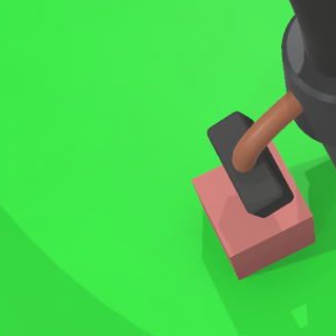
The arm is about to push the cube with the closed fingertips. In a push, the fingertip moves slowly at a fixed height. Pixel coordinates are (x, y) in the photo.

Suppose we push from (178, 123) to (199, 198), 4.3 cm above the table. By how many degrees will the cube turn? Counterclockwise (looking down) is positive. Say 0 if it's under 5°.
18
